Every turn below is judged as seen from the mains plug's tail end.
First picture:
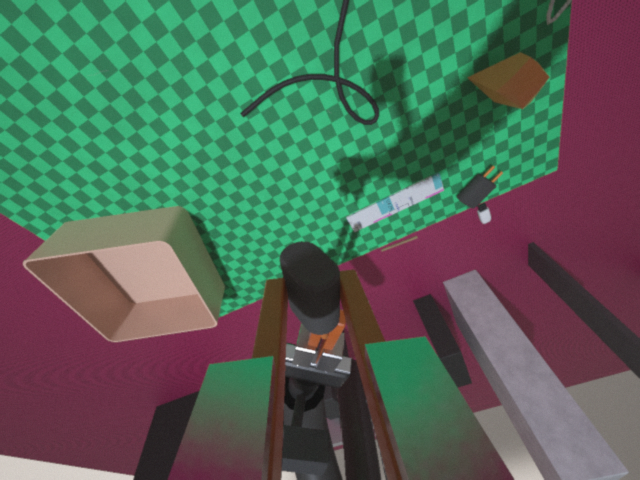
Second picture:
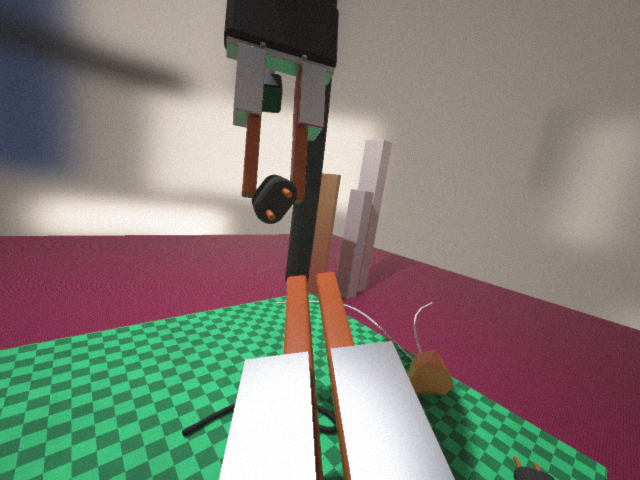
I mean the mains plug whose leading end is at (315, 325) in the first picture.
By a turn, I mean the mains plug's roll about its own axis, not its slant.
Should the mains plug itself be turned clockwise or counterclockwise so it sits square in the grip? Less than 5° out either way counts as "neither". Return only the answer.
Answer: Clockwise
